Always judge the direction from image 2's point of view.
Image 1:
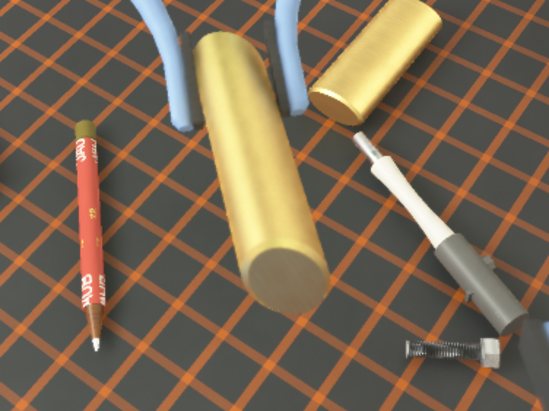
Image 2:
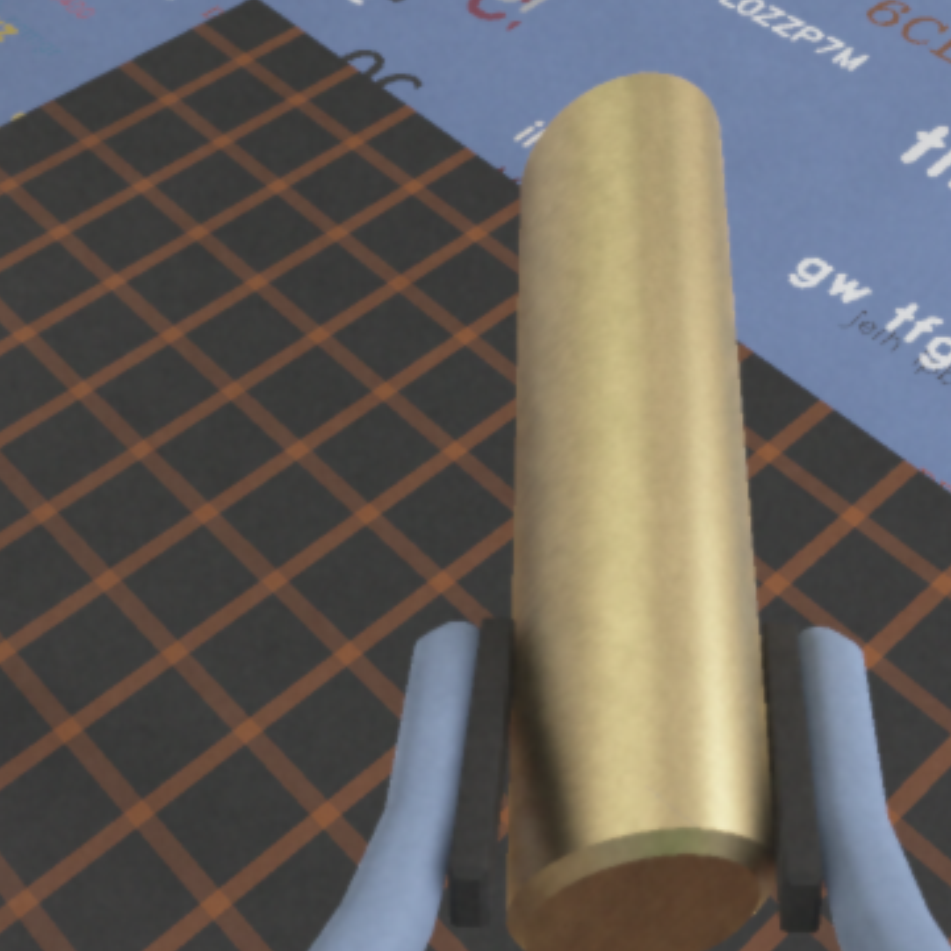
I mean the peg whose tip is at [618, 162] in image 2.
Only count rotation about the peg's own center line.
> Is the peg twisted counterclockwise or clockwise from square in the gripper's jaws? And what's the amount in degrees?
Clockwise, 20°

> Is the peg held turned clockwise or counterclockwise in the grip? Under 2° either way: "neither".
Clockwise
